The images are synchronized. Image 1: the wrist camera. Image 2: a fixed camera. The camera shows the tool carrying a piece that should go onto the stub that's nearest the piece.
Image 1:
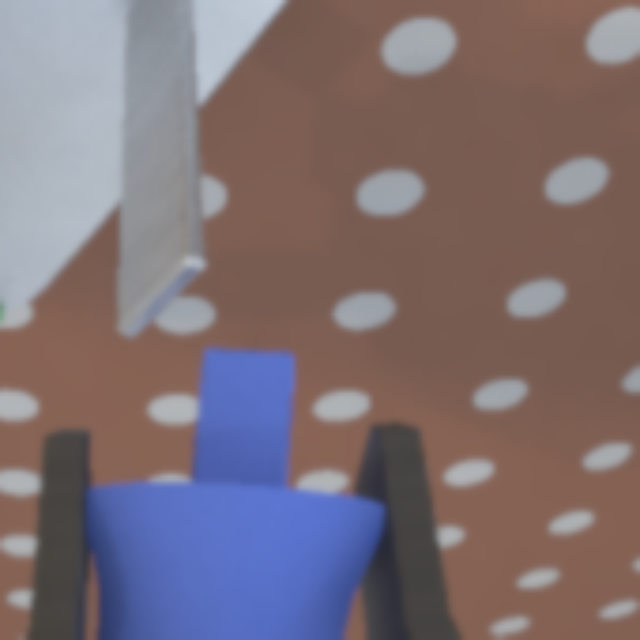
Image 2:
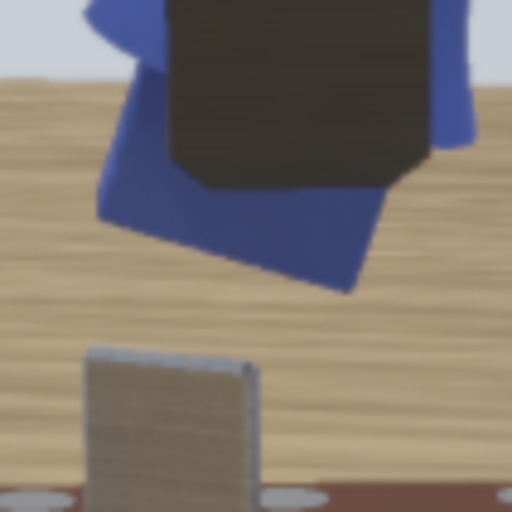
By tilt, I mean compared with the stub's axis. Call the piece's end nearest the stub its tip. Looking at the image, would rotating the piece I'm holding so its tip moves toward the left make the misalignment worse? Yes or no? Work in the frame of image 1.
No
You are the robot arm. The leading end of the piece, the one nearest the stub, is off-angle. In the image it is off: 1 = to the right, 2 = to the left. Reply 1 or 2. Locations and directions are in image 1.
1
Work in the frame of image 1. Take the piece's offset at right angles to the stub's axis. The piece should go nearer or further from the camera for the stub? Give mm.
Nearer, 3.9 mm.
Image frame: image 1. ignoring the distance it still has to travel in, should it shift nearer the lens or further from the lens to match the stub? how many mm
nearer the lens, 3.9 mm
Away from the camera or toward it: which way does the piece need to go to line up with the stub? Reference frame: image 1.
toward
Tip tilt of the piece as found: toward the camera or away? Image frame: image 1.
As found, the tip is tilted 18° toward the camera.
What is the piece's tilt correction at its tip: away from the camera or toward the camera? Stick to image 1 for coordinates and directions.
The tip needs 18° away from the camera.
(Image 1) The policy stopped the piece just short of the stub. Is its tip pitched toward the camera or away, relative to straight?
Its tip is pitched toward the camera.
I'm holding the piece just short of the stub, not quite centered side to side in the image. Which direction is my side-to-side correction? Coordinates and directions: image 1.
Leftward.
